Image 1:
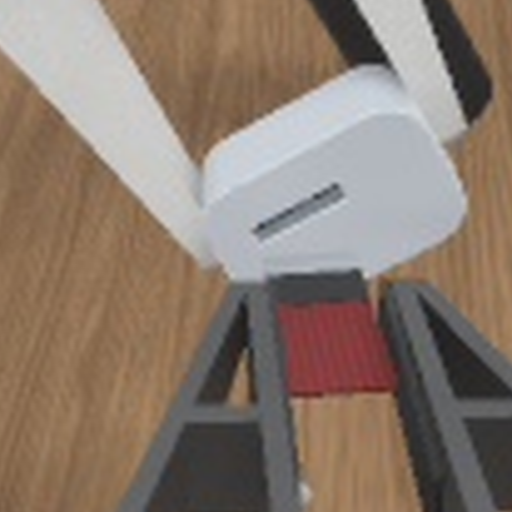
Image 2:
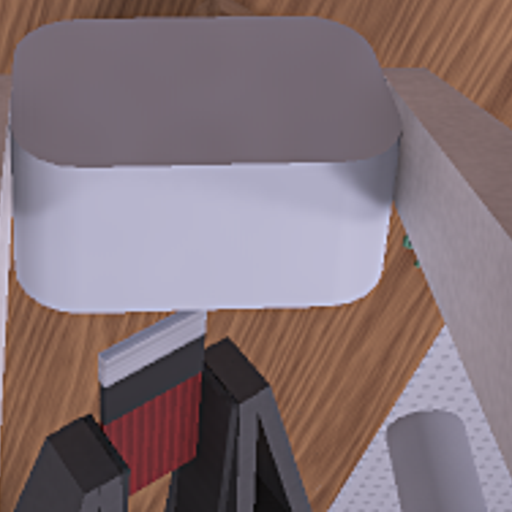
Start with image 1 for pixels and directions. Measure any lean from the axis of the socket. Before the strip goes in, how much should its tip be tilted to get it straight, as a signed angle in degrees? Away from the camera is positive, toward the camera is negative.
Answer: +6°
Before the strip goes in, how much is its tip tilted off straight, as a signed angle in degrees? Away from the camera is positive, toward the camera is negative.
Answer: -6°
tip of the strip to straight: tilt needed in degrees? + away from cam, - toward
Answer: +6°
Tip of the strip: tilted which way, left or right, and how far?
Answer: 3° to the left
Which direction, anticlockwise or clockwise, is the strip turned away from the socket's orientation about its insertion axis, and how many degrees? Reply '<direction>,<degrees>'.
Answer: clockwise,29
